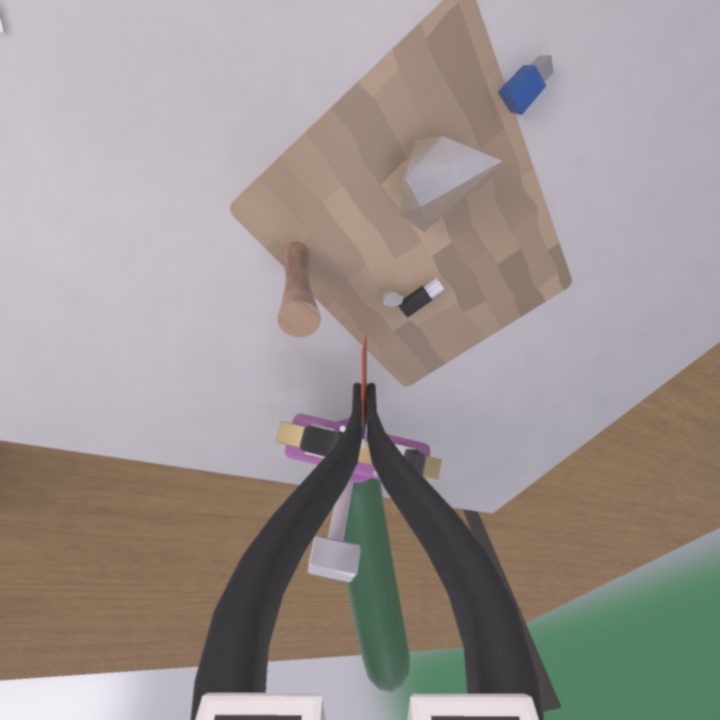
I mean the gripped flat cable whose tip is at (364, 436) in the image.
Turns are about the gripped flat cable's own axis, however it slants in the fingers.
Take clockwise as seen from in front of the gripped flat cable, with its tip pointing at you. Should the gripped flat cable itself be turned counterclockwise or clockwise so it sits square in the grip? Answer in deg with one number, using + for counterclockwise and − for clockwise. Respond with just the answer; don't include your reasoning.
-5
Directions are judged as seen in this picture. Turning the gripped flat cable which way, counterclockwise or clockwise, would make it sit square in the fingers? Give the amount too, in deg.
counterclockwise, 5°
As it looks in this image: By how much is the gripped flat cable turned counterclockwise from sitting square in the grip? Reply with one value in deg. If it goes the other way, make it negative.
-5
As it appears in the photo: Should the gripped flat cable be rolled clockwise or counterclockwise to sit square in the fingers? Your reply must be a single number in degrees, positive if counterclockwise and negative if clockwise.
5
